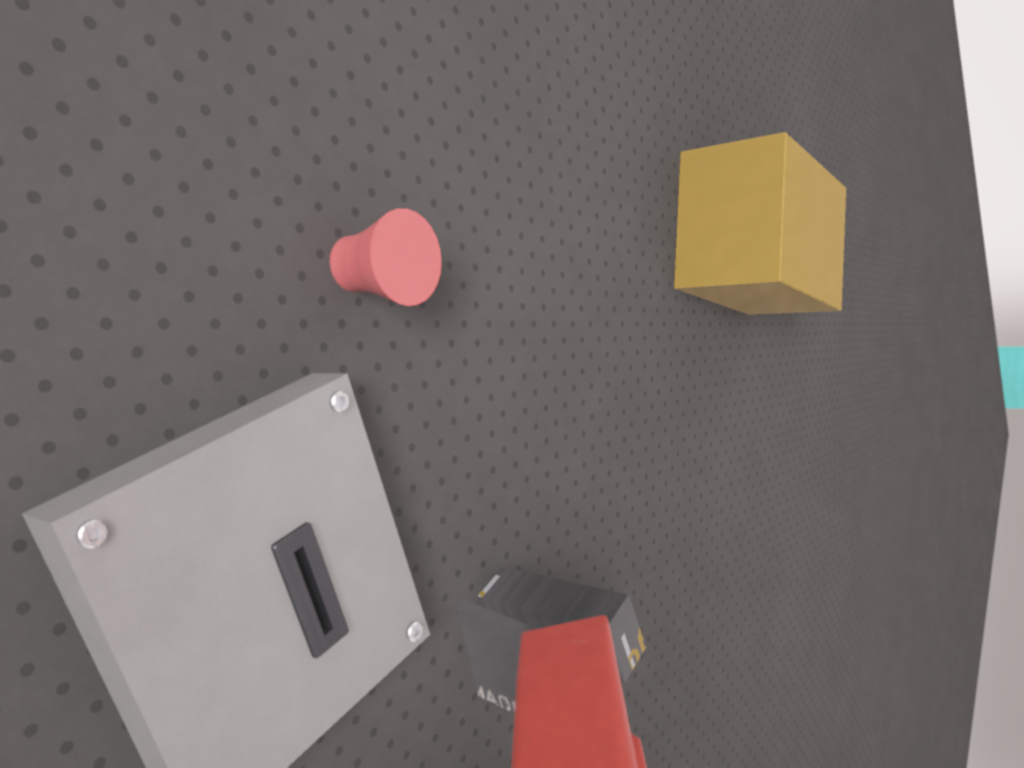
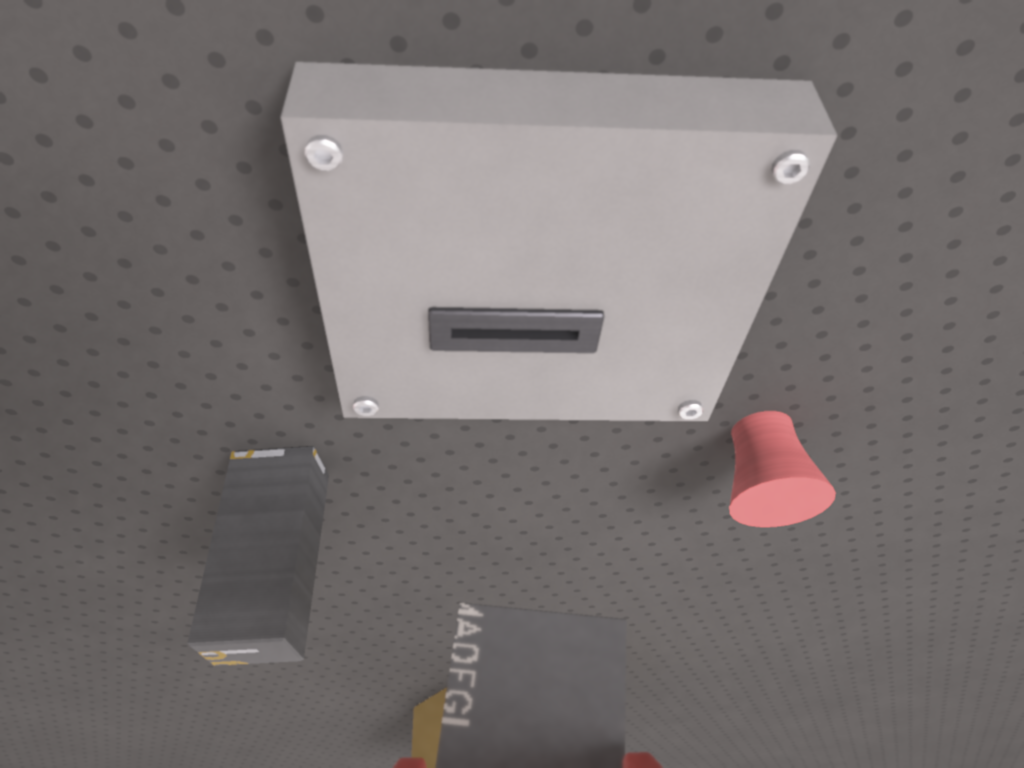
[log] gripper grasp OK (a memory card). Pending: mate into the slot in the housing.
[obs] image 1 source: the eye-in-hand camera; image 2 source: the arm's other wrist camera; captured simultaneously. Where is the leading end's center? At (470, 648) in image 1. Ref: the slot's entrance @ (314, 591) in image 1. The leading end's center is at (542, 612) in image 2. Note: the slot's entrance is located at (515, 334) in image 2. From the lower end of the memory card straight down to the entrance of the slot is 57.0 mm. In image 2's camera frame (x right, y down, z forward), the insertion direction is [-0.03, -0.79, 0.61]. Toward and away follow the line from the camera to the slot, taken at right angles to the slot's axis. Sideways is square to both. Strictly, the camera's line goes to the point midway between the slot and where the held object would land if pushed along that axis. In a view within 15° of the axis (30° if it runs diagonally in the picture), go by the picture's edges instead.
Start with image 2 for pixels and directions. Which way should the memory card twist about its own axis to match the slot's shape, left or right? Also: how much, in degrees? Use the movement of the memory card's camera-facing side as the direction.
right, 3 degrees

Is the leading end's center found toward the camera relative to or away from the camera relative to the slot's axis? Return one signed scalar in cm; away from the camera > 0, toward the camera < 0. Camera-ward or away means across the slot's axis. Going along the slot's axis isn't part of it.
-0.40
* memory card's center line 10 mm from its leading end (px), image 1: (510, 666)
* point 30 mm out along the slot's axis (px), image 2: (520, 467)
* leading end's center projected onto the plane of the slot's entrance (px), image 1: (298, 594)
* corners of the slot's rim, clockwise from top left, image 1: (293, 552), (303, 545), (333, 628), (324, 636)
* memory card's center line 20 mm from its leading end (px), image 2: (530, 763)
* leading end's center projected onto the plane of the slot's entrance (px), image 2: (527, 320)
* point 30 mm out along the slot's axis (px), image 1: (395, 616)

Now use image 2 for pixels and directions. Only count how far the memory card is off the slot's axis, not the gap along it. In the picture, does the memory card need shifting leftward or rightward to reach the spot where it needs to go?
It needs shifting leftward.

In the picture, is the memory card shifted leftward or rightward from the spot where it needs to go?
It's shifted rightward.
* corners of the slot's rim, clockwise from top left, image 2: (451, 328), (579, 330), (578, 340), (451, 338)

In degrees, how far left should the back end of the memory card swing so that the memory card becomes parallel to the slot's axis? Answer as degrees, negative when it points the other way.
-7

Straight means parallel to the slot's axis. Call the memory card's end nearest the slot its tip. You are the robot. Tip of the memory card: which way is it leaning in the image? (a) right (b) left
a

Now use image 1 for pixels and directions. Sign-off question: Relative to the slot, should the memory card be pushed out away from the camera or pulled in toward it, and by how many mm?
Out away from the camera, 4.3 mm

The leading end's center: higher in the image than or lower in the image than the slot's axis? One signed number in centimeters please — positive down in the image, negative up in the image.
+0.17
